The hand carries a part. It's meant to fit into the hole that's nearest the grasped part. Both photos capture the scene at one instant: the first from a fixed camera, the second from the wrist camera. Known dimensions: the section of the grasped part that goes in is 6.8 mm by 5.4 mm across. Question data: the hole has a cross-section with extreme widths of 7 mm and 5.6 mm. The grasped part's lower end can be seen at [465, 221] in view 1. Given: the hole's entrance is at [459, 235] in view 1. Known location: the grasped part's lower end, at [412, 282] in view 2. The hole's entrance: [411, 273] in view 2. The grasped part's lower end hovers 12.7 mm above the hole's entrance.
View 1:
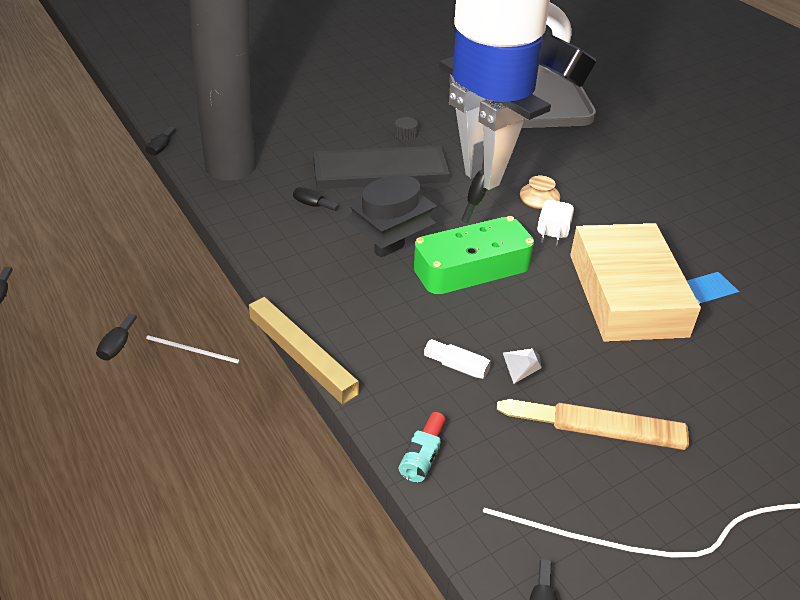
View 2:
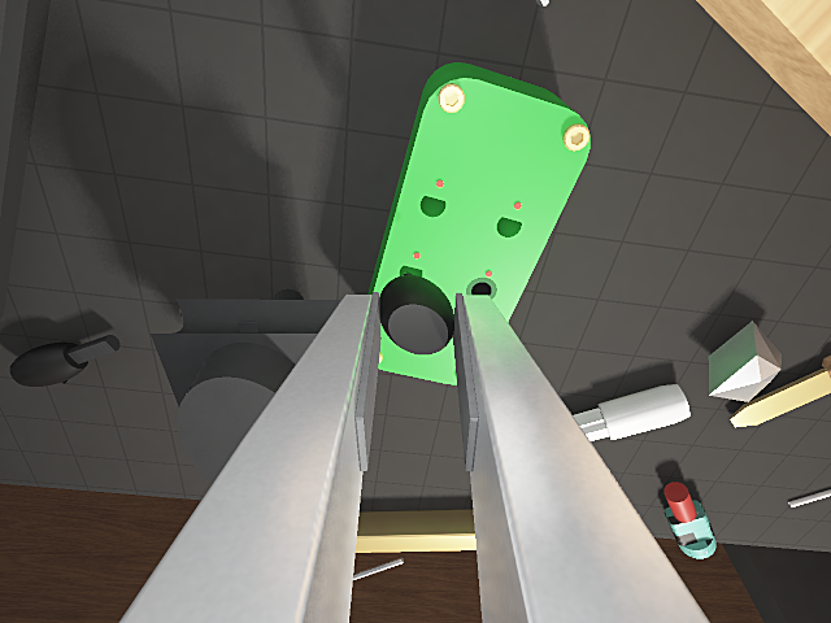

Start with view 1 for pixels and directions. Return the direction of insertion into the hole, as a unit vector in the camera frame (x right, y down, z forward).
[-0.03, 0.74, 0.67]
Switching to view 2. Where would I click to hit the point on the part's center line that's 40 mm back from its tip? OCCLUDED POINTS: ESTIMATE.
[417, 323]
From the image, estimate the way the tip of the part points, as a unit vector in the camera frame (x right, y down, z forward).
[-0.04, -0.25, 0.97]
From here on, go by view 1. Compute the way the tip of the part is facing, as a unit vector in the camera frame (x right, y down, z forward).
[-0.31, 0.82, 0.49]
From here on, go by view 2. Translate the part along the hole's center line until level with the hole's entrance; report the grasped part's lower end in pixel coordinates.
[413, 260]
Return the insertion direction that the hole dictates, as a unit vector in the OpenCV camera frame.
[0.00, -0.57, 0.82]
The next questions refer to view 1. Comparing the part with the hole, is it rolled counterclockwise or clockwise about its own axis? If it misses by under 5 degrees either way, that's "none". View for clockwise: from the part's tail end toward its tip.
Clockwise
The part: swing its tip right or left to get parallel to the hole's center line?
Right
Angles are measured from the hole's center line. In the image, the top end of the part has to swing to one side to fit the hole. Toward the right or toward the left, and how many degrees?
Toward the left, 15°
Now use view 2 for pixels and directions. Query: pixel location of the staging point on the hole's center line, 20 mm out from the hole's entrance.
[410, 311]
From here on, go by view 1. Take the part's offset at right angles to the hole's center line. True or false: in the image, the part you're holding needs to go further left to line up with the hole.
True
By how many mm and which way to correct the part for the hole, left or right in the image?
3.6 mm left
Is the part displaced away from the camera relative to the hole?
Yes
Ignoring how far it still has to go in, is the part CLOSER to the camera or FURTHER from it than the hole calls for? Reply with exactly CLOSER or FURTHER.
FURTHER
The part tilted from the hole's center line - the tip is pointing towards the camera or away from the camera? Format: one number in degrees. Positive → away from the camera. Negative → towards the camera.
-13
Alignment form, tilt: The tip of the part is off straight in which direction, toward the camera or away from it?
The tip is off straight by 13° toward the camera.
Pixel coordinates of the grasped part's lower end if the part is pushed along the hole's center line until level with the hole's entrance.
[464, 233]
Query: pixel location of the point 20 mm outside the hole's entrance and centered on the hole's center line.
[461, 215]
